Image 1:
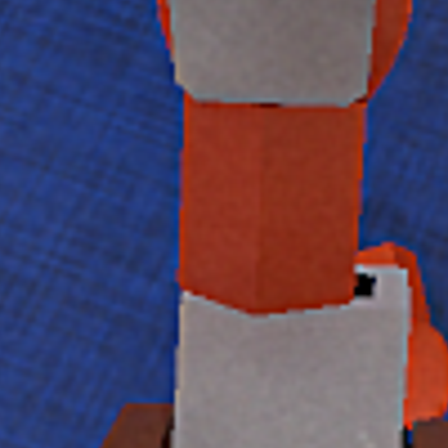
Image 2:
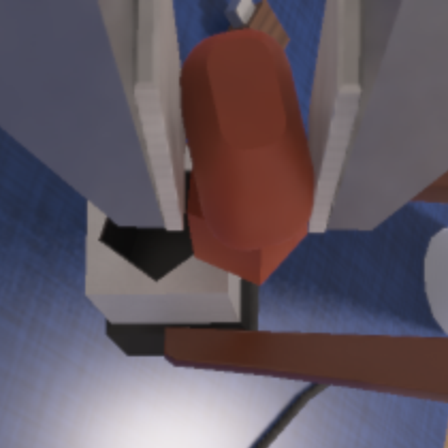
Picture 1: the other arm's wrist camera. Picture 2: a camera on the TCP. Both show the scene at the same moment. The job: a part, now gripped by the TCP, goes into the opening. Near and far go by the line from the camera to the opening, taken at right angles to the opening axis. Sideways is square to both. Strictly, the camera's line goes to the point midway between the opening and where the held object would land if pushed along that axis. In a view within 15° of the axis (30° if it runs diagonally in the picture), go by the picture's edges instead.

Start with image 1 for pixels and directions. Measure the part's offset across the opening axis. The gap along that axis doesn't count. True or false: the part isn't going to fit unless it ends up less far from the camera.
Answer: False
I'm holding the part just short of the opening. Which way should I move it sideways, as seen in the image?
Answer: Right.
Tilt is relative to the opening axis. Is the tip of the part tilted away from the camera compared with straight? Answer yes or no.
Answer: yes
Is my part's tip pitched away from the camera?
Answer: Yes.
